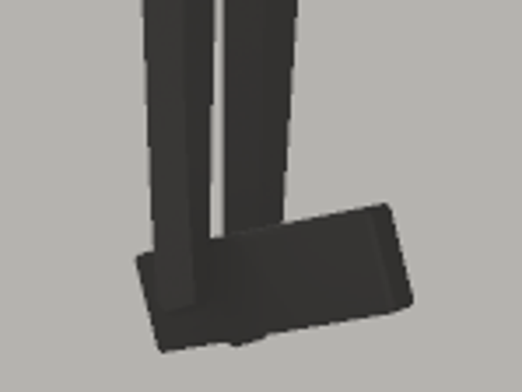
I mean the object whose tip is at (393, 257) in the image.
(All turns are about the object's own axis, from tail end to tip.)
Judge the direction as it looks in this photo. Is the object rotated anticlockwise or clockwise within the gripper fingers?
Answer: anticlockwise
